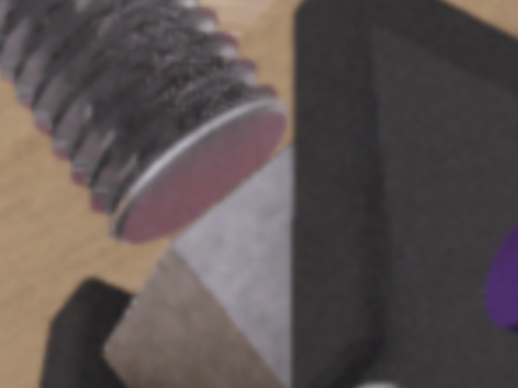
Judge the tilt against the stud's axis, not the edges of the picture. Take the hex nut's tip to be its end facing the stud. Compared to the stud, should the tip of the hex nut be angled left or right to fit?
Right.
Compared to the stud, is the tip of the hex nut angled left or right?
Left.
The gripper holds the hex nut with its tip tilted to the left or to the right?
The tip is tilted to the left.
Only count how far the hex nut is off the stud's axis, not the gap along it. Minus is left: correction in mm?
-2 mm
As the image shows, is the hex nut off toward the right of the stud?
Yes
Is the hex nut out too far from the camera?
No
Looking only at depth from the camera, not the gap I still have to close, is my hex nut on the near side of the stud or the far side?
It's on the near side.
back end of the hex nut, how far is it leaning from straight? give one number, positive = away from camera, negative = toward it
+3°
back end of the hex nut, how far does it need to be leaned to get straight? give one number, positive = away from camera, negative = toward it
-3°
